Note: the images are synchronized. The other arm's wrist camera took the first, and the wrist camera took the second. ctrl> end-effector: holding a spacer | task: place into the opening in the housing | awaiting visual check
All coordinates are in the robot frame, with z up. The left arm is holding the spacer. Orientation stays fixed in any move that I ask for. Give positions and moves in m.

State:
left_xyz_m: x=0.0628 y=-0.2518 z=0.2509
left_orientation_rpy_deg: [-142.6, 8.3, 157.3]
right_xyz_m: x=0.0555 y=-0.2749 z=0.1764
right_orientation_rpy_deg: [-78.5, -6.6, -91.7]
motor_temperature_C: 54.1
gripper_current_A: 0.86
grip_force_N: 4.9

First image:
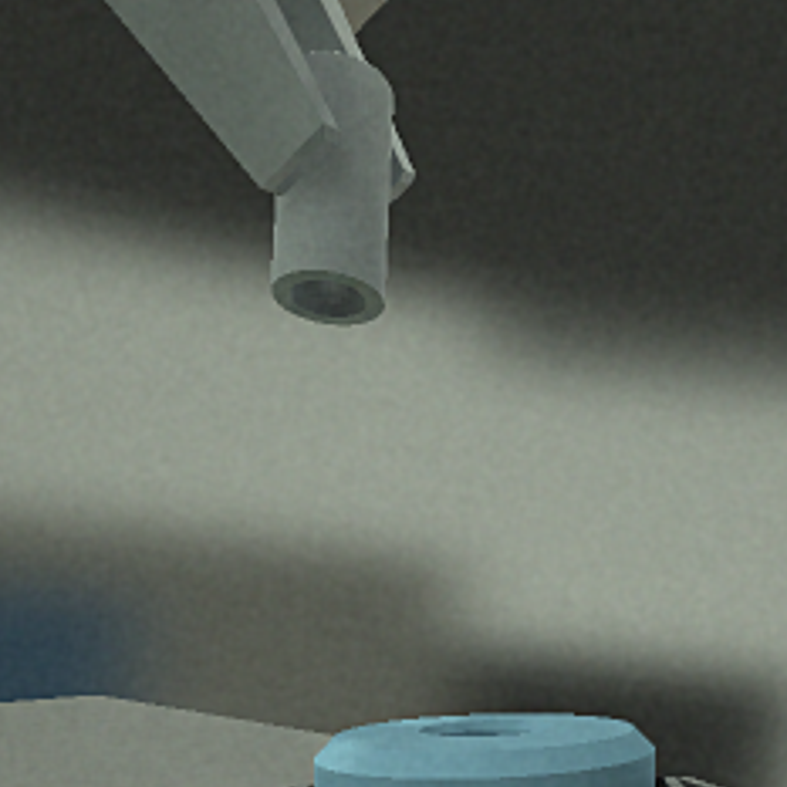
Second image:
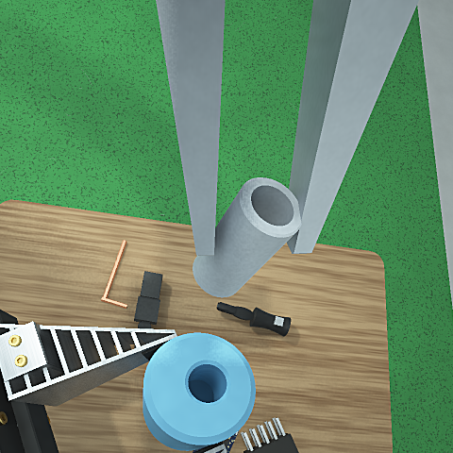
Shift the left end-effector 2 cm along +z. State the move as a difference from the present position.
x=0.0000 y=0.0000 z=0.0200
